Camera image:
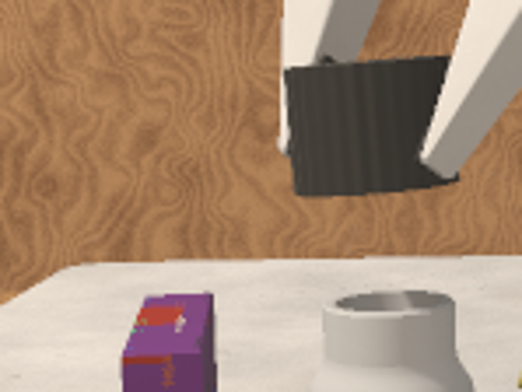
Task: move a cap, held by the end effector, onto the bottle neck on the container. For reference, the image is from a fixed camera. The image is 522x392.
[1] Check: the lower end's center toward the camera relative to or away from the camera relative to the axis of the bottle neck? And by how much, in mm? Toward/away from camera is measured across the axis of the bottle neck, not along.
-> Hard to tell from this view: somewhere between 10.0 mm toward and 9.0 mm away. I'd look again from closer, or from another side.

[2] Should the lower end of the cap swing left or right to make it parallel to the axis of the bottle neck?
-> Left
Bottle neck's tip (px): (388, 301)
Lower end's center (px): (377, 187)
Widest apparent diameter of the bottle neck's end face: 127 px
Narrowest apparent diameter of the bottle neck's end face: 23 px
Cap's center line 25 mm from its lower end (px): (368, 79)
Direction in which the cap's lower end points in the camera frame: [0.08, 1.00, 0.02]
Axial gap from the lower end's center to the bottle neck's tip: 27.0 mm
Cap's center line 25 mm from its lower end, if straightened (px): (374, 79)
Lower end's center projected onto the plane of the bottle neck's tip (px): (380, 303)
